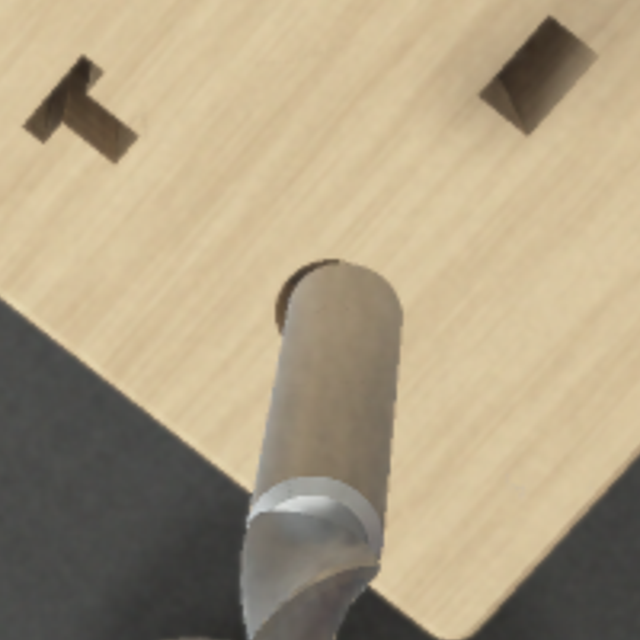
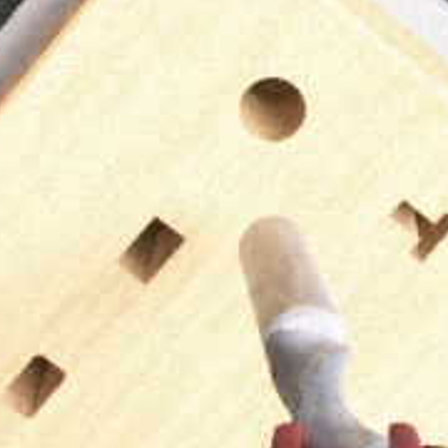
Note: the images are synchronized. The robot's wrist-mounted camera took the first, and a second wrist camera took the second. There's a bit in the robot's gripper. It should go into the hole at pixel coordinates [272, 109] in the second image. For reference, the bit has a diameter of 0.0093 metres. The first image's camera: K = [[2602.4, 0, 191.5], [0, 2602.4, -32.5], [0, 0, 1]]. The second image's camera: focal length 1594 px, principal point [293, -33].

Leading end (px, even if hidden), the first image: [345, 311]
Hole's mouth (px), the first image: [330, 312]
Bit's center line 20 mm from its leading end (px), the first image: [330, 424]
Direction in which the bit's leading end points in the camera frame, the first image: [0.11, -0.29, 0.95]
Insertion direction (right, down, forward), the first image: [0.00, -0.20, 0.98]
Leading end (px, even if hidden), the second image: [272, 247]
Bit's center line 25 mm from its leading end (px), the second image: [293, 310]
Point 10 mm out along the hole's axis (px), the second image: [271, 130]
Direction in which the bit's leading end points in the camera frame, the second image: [-0.11, -0.12, 0.99]
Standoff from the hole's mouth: 29 mm
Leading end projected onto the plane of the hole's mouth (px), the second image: [274, 173]
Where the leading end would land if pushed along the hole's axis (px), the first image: [327, 206]
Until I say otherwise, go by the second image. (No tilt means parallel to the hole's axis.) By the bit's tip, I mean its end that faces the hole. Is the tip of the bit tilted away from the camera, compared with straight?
Yes
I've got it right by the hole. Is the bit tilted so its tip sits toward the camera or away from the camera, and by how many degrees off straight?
Tip away from the camera, 6°
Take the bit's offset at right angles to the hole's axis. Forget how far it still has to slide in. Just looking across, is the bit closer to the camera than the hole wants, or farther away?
farther away
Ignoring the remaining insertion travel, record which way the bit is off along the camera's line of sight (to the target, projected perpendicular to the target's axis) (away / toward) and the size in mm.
Away, 10 mm
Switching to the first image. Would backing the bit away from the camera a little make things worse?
No
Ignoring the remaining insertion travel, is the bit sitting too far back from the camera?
No.
